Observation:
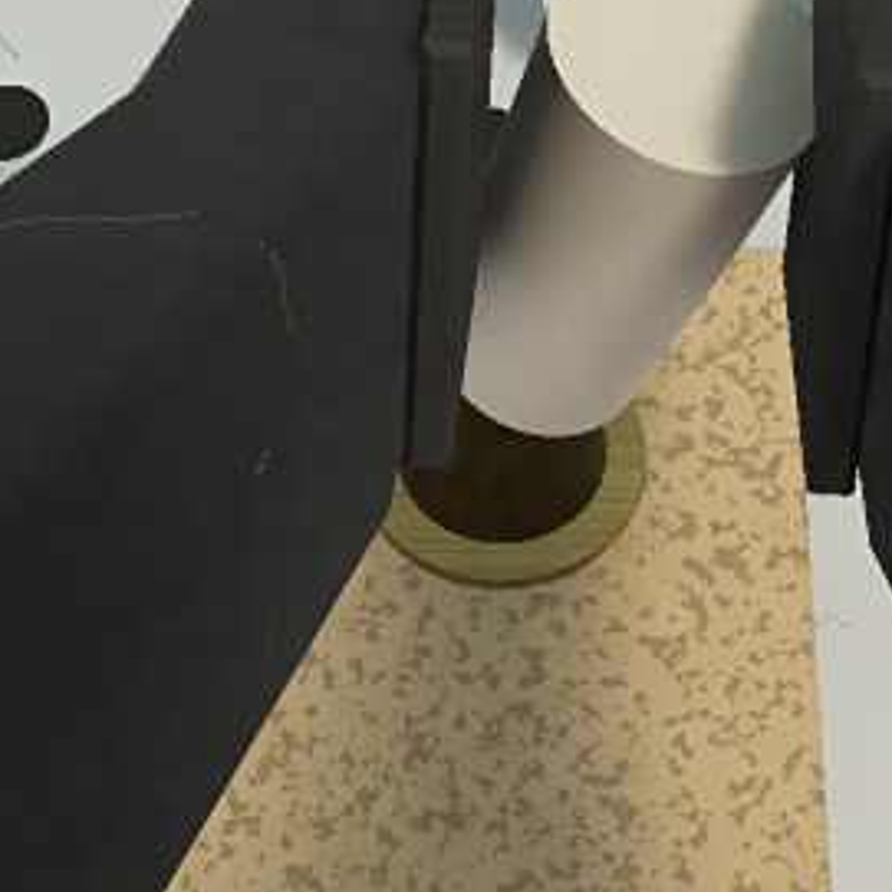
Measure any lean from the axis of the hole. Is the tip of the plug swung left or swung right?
It's swung left.

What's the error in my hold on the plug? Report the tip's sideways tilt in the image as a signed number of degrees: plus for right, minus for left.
-14°

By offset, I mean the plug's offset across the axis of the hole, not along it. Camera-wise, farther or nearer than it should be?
Nearer

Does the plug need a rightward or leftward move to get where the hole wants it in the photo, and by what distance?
Leftward, 2.0 mm

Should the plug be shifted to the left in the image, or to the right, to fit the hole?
It should be shifted to the left.
